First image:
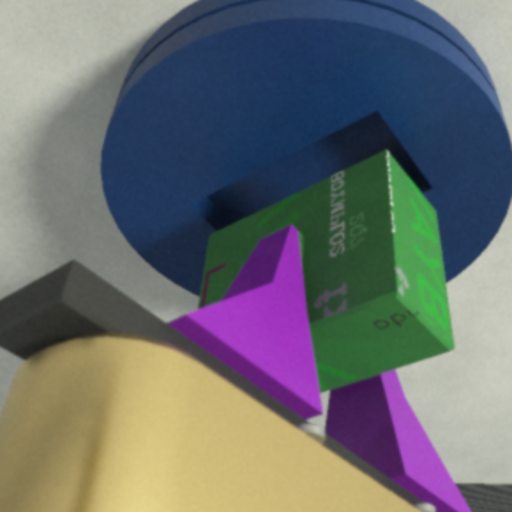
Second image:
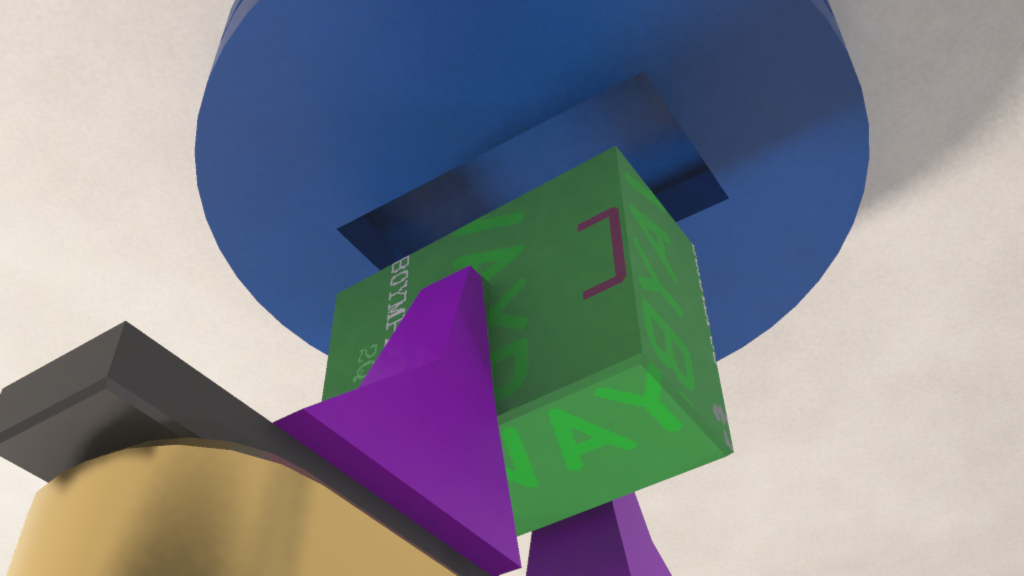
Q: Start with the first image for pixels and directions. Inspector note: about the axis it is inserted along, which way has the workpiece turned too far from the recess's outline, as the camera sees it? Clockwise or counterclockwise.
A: counterclockwise
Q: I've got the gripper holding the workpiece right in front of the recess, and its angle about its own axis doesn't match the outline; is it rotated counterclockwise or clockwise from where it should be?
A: It's rotated 2° counterclockwise from where it should be.
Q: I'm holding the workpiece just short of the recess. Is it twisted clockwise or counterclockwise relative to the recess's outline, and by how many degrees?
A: Counterclockwise, 2 degrees.
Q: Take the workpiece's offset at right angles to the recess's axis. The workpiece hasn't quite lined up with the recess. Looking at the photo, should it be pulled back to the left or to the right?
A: It should be pulled back to the left.
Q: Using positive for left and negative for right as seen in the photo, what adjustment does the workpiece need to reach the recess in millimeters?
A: +2.6 mm
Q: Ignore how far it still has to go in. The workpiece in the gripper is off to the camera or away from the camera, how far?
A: To the camera, 1.6 mm.
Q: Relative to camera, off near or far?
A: Near
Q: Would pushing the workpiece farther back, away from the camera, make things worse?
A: No
